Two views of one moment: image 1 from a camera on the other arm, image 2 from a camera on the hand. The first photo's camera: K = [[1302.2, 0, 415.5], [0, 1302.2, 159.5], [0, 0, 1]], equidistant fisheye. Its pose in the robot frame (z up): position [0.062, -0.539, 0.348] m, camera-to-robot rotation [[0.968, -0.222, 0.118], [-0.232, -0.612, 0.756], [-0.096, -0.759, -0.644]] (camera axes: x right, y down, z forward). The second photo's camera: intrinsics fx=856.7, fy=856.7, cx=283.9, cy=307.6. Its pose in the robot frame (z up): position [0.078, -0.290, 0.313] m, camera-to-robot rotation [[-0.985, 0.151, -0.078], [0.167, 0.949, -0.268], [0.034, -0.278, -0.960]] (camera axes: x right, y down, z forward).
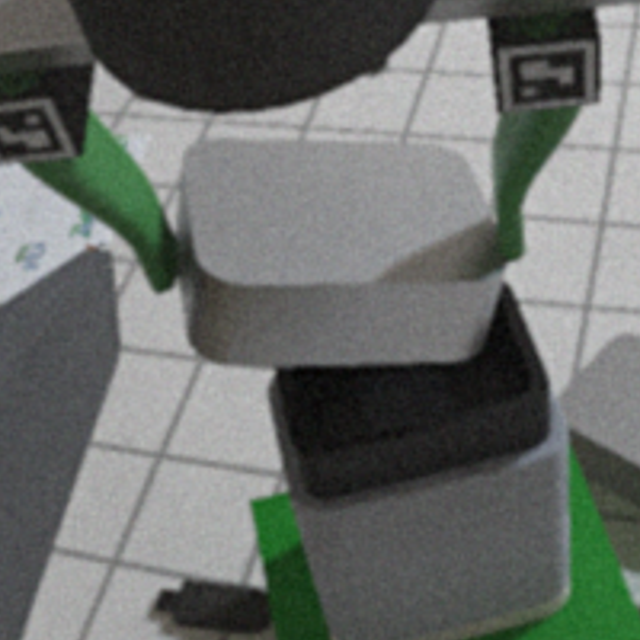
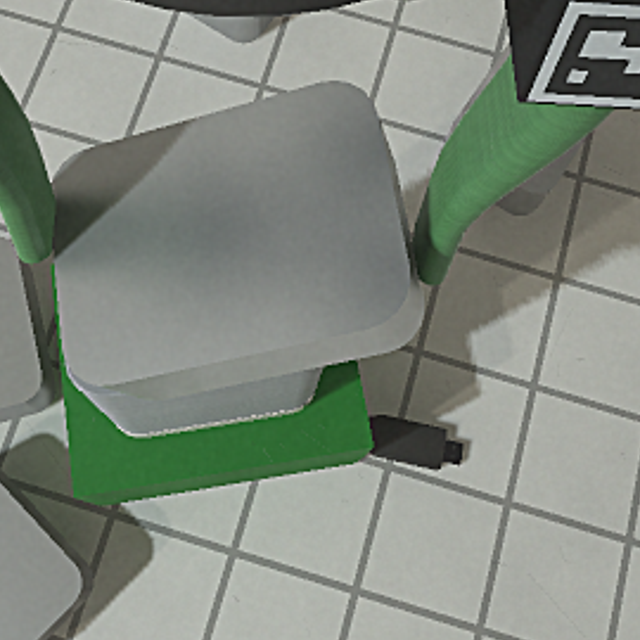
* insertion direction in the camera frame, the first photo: [0.10, 0.76, 0.64]
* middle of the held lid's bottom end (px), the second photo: [254, 266]
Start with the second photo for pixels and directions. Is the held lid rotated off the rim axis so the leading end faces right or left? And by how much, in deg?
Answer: right, 17°
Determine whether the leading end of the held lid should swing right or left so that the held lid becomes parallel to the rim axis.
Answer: left
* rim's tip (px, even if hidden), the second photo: [188, 265]
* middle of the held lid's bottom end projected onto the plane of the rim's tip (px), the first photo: [338, 347]
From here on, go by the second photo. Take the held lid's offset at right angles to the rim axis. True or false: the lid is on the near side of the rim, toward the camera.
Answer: True
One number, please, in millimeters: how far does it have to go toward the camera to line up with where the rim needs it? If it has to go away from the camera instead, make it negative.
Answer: -8.5 mm
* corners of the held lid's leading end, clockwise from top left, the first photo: [170, 219], [441, 220], [493, 360], [190, 368]
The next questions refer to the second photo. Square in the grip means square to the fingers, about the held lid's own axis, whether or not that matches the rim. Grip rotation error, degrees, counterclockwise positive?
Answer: +12°
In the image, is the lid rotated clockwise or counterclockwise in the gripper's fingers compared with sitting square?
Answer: counterclockwise
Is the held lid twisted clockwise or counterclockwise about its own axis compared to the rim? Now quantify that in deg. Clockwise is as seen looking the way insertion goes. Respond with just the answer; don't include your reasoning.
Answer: 0°
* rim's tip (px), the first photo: [405, 362]
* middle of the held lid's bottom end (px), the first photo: [326, 288]
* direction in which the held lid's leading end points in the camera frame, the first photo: [-0.19, 0.79, 0.58]
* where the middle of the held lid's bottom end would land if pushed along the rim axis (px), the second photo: [254, 294]
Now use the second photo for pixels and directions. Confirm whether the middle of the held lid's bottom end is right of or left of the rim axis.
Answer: right
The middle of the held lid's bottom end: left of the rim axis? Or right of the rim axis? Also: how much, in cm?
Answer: right, 1.35 cm
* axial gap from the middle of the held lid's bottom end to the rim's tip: 1.89 cm
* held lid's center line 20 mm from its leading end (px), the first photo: [341, 215]
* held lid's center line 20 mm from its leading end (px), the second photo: [220, 236]
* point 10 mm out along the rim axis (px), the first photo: [400, 332]
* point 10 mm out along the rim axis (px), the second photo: [184, 249]
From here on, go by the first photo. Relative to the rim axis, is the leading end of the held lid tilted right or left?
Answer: left
